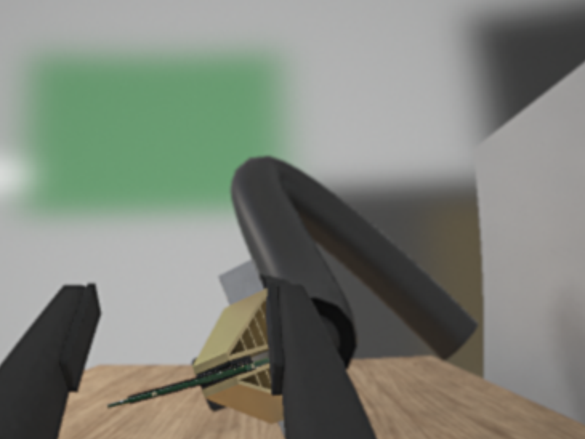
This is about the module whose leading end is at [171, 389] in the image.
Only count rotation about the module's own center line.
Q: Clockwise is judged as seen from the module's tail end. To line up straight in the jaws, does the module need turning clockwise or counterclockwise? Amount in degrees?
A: clockwise, 6°

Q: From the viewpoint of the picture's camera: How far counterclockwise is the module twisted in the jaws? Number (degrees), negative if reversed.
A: -6

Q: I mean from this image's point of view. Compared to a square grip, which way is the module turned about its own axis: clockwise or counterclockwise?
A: clockwise

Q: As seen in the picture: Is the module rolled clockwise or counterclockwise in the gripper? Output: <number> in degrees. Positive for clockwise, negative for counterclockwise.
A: 6
